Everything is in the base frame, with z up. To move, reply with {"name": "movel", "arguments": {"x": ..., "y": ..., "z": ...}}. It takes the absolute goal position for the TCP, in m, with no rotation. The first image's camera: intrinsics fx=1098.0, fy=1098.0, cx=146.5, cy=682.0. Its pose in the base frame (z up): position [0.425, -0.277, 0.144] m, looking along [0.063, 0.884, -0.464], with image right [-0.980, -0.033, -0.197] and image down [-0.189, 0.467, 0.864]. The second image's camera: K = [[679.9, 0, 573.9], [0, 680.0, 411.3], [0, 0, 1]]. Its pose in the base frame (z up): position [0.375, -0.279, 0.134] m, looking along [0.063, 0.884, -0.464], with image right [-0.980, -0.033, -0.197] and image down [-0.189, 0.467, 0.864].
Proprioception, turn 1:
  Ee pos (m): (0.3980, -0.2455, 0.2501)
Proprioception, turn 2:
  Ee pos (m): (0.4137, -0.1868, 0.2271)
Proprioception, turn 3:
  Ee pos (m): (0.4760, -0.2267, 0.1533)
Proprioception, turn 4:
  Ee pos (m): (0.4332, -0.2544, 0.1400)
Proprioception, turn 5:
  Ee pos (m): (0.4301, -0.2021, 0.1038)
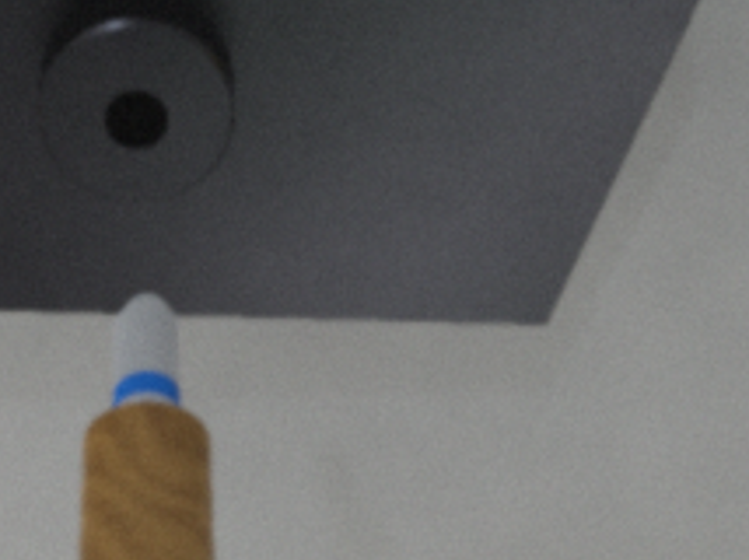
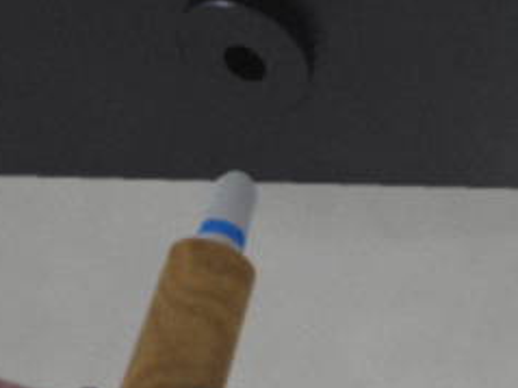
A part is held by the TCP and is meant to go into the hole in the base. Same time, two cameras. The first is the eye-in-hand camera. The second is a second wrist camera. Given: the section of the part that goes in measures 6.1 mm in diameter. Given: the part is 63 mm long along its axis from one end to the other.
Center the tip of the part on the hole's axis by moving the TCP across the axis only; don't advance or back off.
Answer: {"name": "movel", "arguments": {"x": 0.4313, "y": -0.2081, "z": 0.1040}}
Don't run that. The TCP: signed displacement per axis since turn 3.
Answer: (-0.0459, 0.0246, -0.0495)
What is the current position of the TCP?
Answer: (0.4301, -0.2021, 0.1038)
